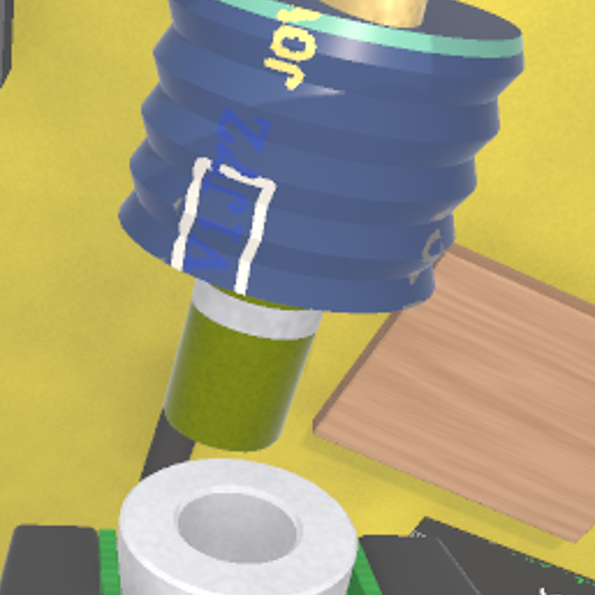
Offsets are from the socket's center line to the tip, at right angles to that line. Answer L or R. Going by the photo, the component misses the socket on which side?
L
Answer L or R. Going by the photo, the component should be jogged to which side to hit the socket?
R
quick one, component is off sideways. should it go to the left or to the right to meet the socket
to the right
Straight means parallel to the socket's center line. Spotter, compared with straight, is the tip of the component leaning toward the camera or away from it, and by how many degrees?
Toward the camera, 5.1°
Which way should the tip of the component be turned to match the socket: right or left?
Right
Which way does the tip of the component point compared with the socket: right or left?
Left
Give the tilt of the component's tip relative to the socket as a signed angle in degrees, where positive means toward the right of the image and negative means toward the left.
-7.1°
